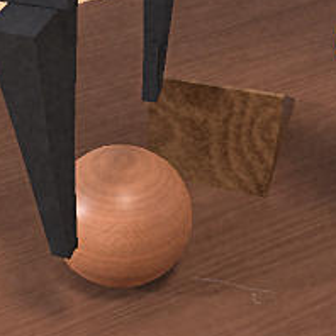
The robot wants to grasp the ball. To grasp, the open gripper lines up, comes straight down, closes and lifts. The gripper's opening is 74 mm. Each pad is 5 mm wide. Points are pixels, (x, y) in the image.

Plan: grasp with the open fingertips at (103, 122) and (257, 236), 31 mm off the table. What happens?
It slips out as the fingers close.
